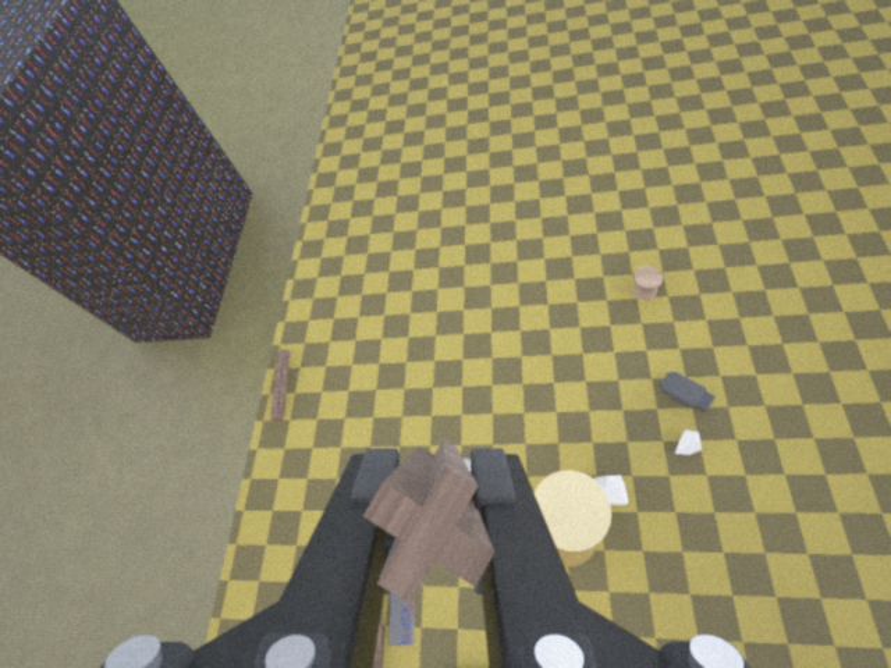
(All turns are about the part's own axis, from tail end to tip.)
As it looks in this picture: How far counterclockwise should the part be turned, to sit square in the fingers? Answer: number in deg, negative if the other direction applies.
31
